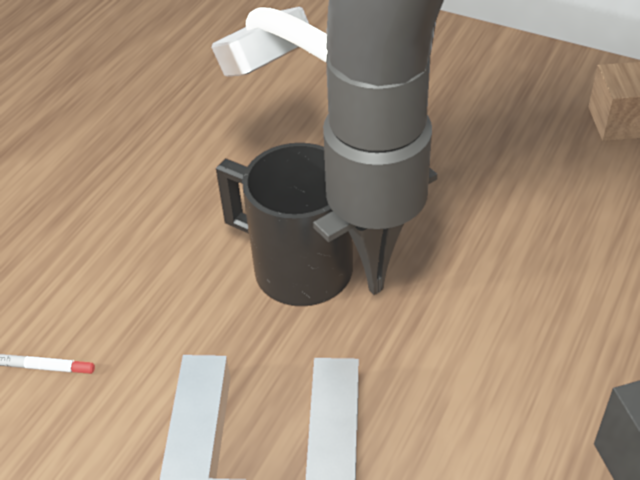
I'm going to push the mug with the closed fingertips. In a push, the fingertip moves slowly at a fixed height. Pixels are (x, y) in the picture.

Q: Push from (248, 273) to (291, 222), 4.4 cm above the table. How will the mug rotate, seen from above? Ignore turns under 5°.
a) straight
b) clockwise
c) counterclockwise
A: a
